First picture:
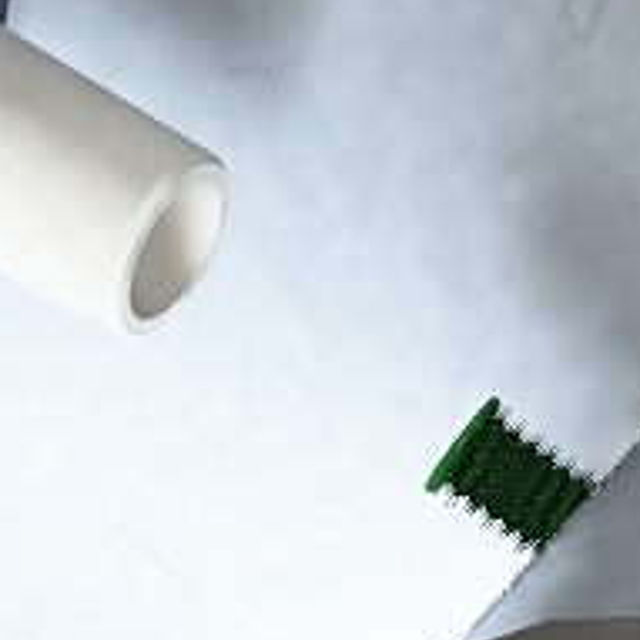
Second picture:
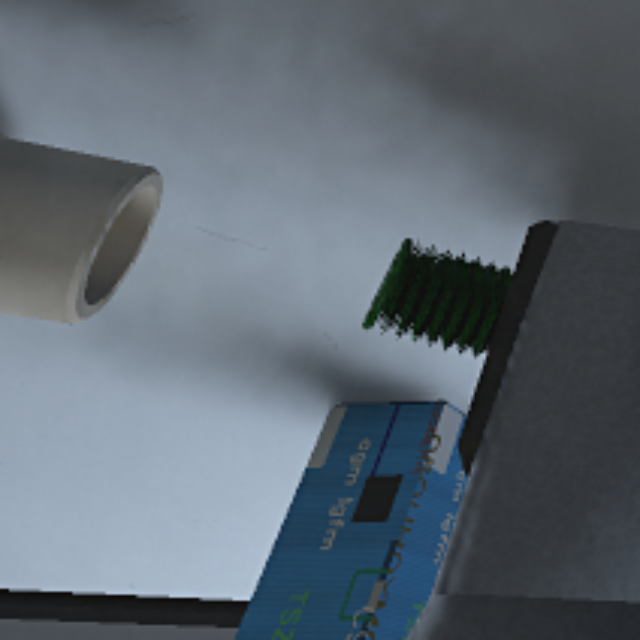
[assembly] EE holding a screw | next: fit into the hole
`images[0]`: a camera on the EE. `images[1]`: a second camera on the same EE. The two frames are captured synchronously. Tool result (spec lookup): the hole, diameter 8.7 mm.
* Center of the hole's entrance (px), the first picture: [177, 251]
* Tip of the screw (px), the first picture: [458, 442]
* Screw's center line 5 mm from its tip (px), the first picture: [524, 490]
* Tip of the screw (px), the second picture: [383, 281]
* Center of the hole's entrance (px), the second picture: [122, 244]
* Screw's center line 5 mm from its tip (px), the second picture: [444, 298]
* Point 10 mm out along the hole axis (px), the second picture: [275, 270]
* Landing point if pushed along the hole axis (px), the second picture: [139, 238]
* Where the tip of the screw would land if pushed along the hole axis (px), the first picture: [179, 286]

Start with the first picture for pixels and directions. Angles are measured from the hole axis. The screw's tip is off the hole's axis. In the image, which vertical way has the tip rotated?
Up

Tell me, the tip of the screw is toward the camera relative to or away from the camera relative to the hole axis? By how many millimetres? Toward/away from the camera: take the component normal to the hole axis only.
Away, 3 mm

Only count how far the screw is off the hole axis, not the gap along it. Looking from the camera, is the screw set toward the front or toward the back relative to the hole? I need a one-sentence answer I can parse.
It is set toward the back.

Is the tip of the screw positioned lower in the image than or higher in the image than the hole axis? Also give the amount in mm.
Lower, 2 mm

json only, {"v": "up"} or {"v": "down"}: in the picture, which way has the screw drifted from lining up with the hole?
{"v": "down"}
